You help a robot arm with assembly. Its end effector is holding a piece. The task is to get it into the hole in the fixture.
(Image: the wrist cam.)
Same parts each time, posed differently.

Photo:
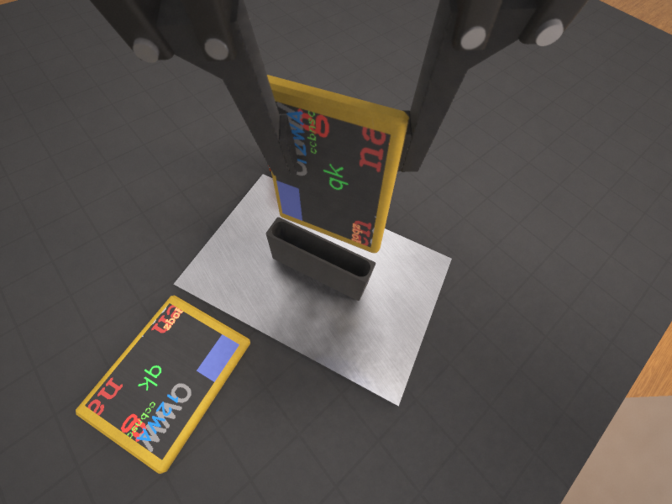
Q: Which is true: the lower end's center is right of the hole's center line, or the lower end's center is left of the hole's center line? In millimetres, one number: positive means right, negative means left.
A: 3.8
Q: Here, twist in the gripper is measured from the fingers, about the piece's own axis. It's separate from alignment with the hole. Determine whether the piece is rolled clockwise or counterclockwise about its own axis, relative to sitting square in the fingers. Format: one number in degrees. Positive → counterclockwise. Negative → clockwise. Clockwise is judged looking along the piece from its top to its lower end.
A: -26
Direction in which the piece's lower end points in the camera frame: [-0.01, 0.58, 0.81]
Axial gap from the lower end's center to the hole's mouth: 14.0 mm

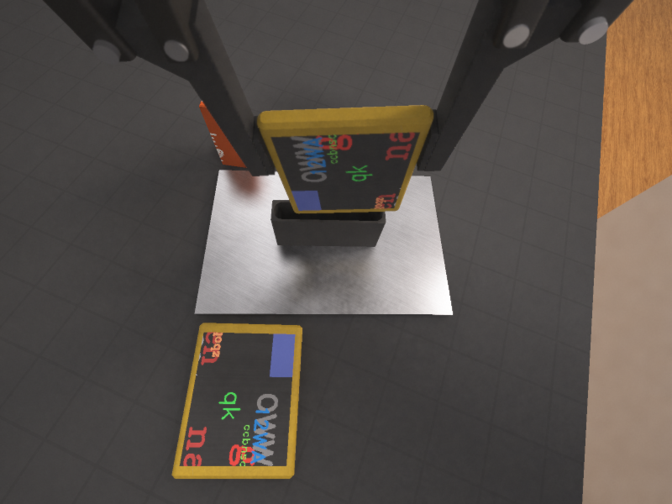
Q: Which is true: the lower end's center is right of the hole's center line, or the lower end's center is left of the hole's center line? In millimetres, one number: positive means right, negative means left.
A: 8.6
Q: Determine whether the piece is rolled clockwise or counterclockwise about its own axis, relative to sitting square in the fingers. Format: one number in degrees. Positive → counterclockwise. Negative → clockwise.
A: 0
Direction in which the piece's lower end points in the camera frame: [0.04, 0.27, 0.96]
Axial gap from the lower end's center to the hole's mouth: 5.0 mm

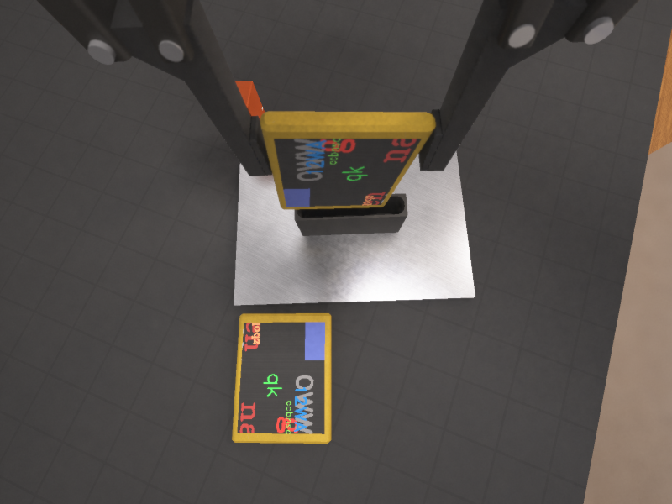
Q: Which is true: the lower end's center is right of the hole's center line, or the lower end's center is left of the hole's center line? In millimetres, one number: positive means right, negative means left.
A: -8.8
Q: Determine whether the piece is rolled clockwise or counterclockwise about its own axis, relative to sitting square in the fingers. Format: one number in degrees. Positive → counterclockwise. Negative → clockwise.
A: 3
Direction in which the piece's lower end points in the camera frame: [-0.09, 0.22, 0.97]
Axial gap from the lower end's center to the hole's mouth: 5.8 mm

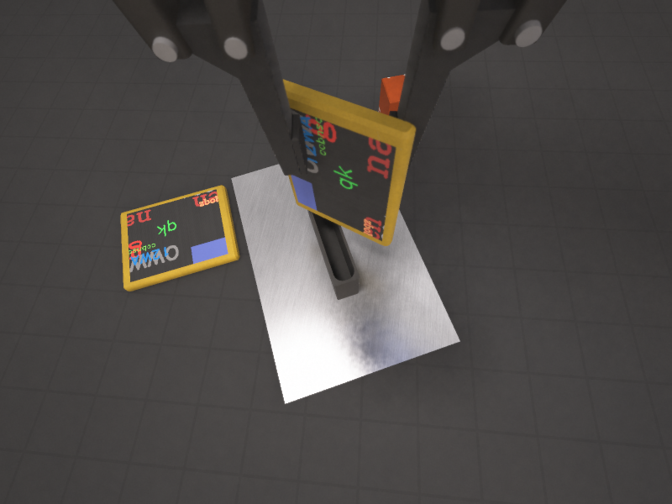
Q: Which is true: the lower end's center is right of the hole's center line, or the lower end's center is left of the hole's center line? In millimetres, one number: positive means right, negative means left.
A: 7.5
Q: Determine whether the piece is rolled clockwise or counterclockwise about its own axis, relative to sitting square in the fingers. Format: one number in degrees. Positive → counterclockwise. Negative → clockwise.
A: -31
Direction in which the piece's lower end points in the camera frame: [0.06, 0.45, 0.89]
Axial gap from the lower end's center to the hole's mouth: 1.7 mm

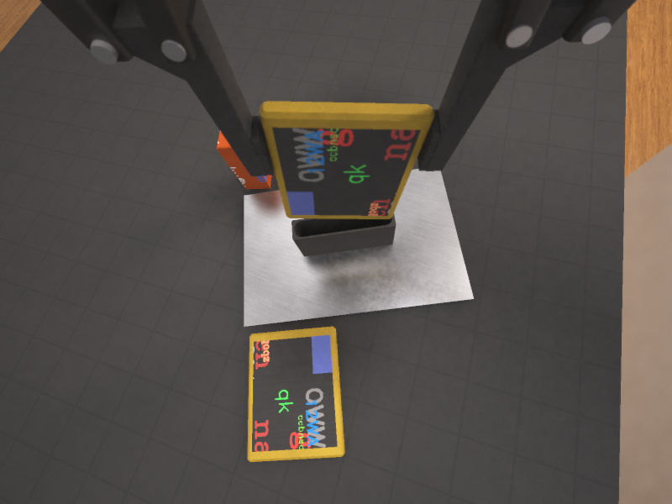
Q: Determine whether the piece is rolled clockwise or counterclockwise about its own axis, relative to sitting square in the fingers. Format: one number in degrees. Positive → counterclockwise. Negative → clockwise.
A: 0
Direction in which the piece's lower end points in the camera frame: [-0.03, 0.36, 0.93]
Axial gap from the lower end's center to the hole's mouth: 21.5 mm
